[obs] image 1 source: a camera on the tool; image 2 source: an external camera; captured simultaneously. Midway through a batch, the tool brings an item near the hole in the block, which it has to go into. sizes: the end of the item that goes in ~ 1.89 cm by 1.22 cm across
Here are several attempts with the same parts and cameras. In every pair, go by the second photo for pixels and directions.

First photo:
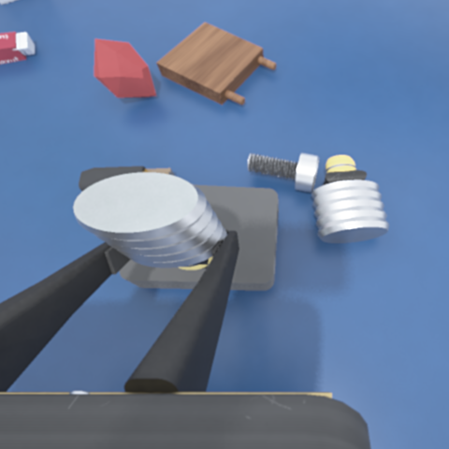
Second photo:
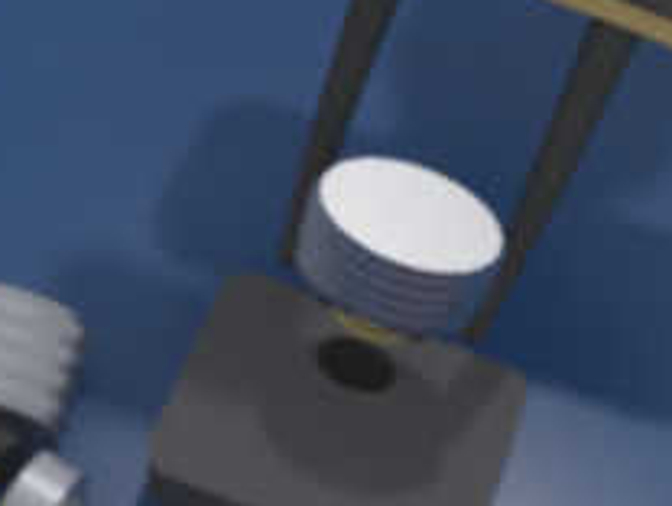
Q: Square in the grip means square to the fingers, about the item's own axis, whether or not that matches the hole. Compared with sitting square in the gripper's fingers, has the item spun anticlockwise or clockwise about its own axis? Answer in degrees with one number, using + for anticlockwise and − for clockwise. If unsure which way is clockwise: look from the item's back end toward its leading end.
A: 1
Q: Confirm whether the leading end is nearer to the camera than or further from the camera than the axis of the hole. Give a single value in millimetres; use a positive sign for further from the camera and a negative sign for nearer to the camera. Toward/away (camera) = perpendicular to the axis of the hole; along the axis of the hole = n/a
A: 5.7
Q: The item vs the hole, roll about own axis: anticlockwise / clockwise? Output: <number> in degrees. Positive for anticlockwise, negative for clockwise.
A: 1
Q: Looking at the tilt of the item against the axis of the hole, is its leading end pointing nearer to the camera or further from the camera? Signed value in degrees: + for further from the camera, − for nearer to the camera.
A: 3

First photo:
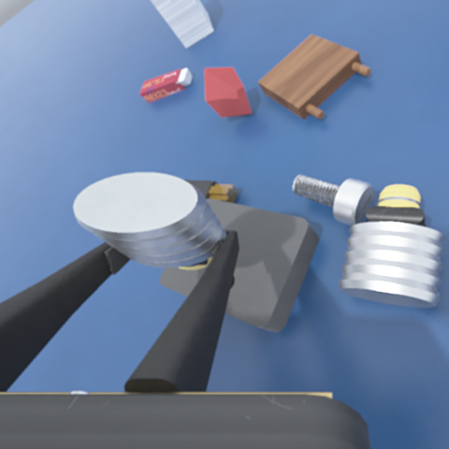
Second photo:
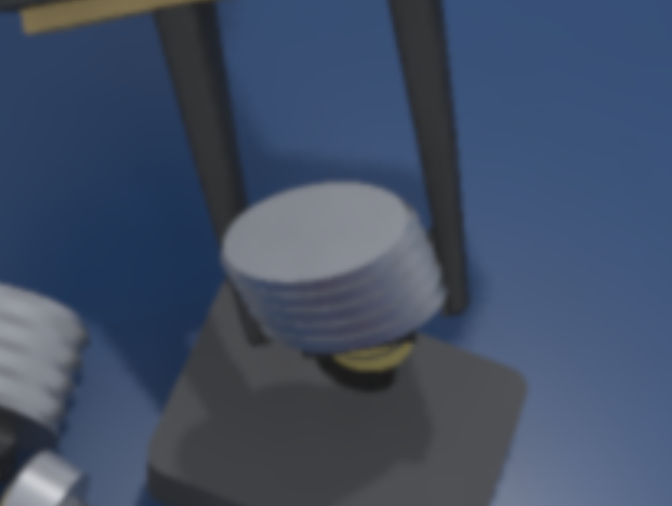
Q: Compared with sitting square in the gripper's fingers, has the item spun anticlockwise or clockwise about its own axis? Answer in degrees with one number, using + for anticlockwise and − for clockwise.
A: 0
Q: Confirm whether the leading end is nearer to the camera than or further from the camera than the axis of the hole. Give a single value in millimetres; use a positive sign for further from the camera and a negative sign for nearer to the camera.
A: -4.2
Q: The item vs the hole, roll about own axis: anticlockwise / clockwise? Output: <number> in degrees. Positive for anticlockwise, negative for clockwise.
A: 22
